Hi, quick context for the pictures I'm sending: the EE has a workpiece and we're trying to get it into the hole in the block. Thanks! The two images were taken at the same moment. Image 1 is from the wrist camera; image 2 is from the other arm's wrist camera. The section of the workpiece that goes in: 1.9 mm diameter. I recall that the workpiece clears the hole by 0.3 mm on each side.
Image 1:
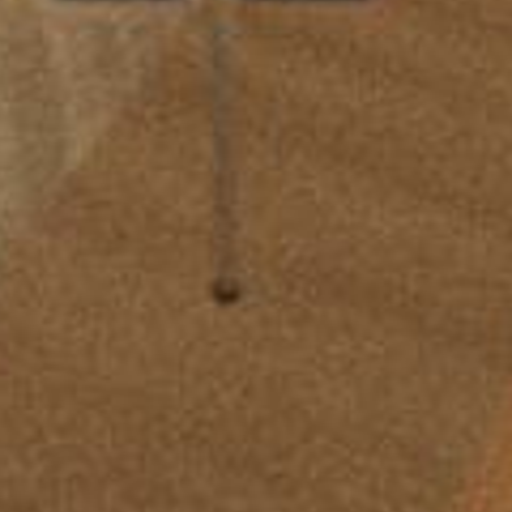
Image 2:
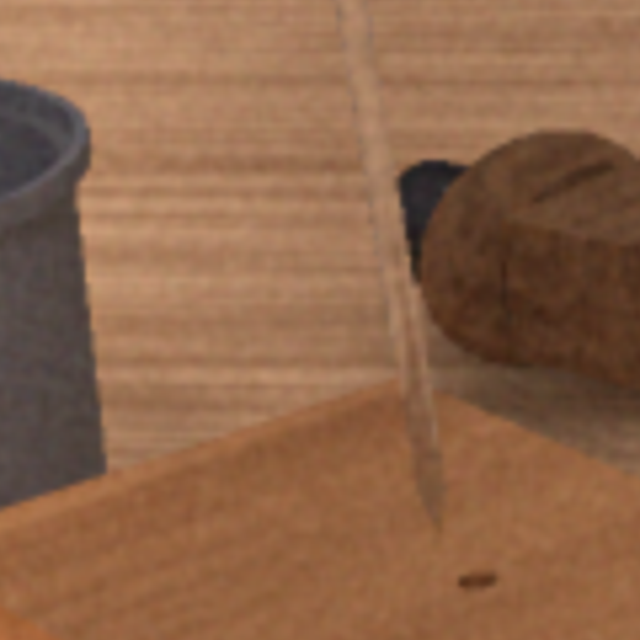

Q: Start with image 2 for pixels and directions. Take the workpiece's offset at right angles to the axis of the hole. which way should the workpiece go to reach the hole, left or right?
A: right
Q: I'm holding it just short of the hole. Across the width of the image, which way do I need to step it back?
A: To the right.
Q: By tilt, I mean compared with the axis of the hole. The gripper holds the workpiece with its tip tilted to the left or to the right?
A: The tip is tilted to the right.
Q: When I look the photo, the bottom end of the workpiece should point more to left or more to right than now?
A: left
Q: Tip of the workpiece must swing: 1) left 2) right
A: 1
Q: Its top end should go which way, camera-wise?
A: Toward the camera.
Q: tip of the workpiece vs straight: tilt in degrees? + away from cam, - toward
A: -4°
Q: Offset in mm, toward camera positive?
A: -1.1 mm
